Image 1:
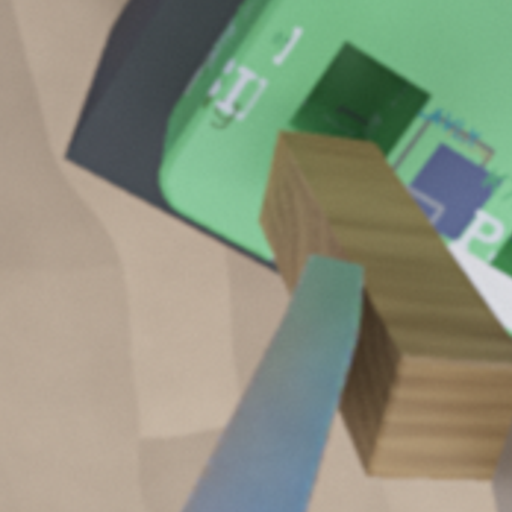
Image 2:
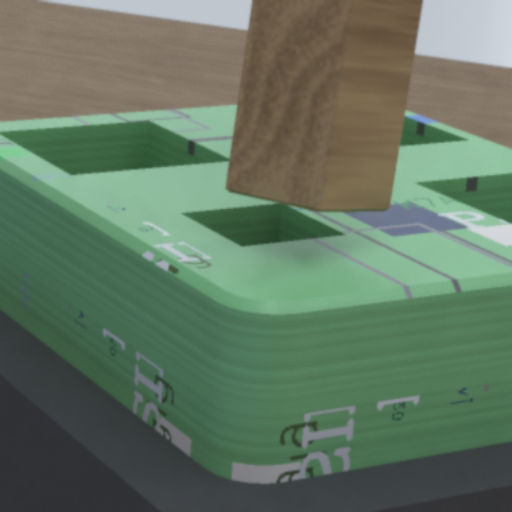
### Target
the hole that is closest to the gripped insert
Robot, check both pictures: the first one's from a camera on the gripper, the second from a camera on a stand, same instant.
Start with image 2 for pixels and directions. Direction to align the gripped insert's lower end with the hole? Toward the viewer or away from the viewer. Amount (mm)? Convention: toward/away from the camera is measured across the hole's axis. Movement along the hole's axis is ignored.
away, 14.5 mm

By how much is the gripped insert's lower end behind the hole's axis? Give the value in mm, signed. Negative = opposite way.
-14.5

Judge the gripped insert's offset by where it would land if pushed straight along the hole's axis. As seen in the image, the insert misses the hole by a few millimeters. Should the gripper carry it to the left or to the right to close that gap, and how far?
To the left, 8.0 mm

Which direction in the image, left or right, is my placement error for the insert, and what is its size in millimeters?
Right, 8.0 mm

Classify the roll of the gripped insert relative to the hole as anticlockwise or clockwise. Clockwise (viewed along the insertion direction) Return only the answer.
anticlockwise

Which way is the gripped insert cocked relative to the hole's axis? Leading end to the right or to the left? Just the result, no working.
left

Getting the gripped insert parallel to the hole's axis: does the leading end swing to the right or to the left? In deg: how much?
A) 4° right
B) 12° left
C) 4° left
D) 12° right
A

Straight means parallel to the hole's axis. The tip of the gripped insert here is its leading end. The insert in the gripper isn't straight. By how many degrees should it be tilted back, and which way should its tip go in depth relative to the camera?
9°, tip away from the camera

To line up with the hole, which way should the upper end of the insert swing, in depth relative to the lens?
Toward the lens
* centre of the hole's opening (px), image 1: [360, 110]
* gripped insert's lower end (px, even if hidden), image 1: [315, 181]
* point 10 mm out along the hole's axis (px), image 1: [363, 126]
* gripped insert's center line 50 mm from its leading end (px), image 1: [375, 288]
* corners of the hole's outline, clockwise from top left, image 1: [345, 39], [433, 95], [373, 176], [286, 124]
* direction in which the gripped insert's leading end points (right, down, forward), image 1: [-0.32, -0.43, 0.85]
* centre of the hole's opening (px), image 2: [262, 223]
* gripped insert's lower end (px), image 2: [307, 201]
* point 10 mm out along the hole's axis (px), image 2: [266, 173]
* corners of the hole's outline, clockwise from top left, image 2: [180, 213], [281, 202], [346, 234], [241, 246]
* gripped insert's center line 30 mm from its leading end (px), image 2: [332, 36]
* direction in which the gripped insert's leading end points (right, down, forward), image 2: [-0.13, 0.97, 0.19]
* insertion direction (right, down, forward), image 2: [-0.04, 0.94, 0.34]
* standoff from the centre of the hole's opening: 9.0 mm
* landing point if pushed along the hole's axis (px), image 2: [303, 248]
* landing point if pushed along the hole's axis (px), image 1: [314, 165]

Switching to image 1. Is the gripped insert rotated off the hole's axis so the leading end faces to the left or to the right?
left
